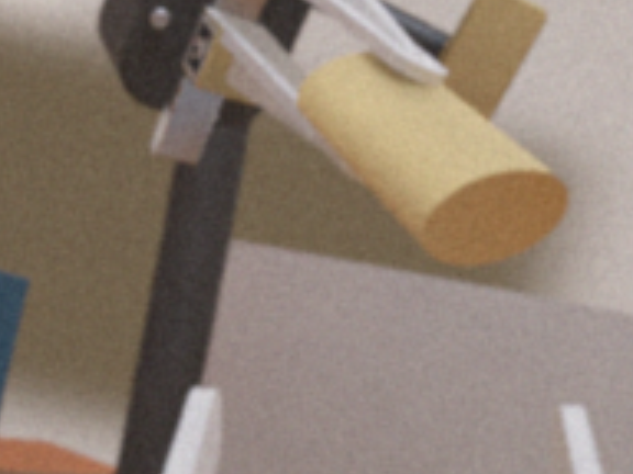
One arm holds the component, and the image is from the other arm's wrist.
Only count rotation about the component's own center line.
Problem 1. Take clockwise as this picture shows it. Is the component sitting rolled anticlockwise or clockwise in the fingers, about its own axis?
Anticlockwise
